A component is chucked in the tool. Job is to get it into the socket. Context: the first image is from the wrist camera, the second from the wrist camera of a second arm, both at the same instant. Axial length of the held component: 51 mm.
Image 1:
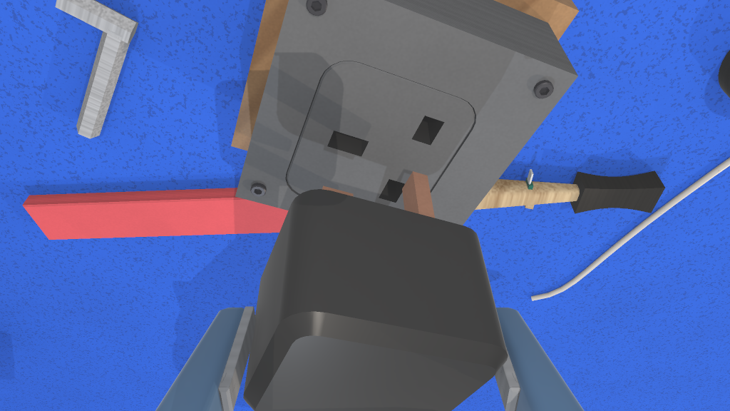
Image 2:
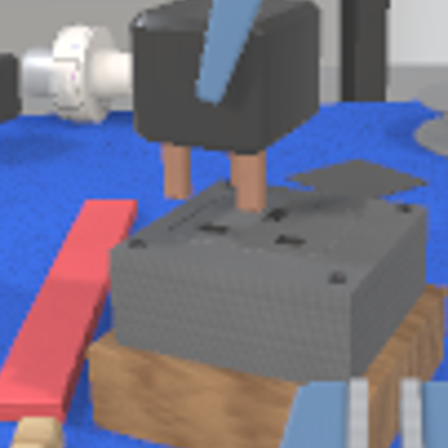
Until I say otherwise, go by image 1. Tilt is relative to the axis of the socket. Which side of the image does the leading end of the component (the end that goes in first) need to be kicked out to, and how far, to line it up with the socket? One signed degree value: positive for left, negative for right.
-2°
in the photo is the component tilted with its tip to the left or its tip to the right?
left
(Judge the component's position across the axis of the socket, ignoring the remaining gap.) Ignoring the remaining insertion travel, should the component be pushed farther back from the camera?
No.
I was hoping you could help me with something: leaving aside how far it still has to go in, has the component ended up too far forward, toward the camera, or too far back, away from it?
back
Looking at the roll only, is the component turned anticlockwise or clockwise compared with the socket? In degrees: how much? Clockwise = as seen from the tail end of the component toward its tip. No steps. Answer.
Clockwise, 1°
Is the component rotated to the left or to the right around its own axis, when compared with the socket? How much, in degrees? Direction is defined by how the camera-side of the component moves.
Right, 1°
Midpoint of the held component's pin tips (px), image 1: [363, 201]
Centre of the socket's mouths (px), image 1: [375, 152]
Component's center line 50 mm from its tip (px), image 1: [369, 388]
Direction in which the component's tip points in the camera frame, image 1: [-0.03, -0.71, 0.70]
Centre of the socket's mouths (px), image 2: [266, 223]
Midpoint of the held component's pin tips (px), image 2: [230, 191]
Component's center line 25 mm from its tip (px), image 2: [228, 103]
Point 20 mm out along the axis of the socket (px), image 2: [265, 152]
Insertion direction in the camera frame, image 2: [-0.03, 0.95, 0.30]
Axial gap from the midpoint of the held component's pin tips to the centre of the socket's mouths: 7.9 mm
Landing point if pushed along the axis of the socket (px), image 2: [231, 218]
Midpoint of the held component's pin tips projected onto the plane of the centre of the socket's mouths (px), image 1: [363, 180]
